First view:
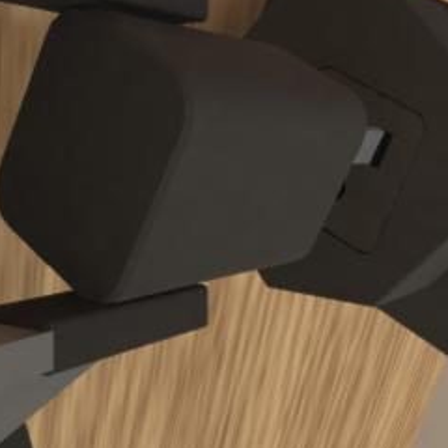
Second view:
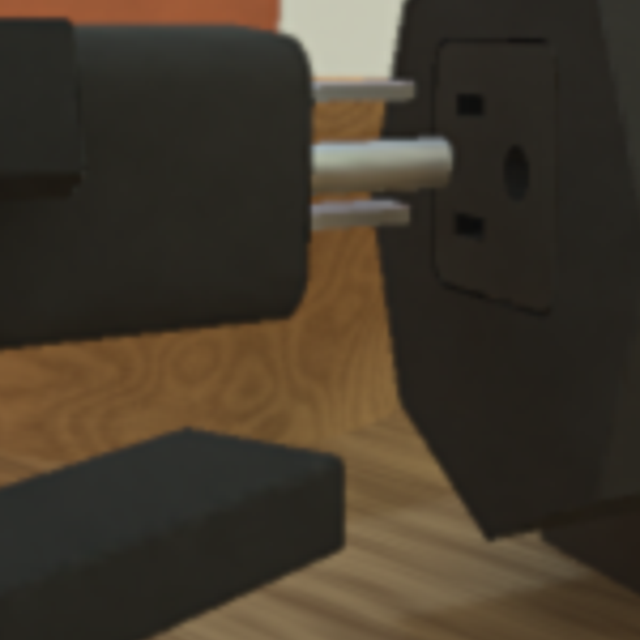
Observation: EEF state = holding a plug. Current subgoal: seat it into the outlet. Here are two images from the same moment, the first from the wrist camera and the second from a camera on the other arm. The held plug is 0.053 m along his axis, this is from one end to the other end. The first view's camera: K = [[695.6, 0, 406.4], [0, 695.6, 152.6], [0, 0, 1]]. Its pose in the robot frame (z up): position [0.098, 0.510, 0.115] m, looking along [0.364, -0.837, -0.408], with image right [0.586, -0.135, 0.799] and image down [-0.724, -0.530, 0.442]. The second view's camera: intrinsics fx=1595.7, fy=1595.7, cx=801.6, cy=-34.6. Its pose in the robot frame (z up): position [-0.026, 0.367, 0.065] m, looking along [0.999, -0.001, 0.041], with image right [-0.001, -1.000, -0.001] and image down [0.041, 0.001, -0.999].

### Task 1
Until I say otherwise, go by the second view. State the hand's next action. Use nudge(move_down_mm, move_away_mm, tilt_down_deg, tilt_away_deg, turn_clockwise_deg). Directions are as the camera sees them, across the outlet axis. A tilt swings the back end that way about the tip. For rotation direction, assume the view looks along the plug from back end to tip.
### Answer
nudge(1.8, -1.9, 0, 0, -3)
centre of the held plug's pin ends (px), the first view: (336, 152)
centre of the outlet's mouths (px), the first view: (344, 158)
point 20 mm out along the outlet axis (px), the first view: (280, 159)
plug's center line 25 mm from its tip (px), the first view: (245, 153)
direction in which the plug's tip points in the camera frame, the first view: [0.46, 0.00, 0.89]
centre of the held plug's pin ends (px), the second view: (422, 155)
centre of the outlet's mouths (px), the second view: (490, 169)
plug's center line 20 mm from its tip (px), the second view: (221, 165)
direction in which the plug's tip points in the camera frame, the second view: [0.81, 0.02, 0.59]
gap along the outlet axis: 7 mm
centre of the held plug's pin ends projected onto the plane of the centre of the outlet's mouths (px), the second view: (482, 152)
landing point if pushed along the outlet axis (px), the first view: (354, 152)
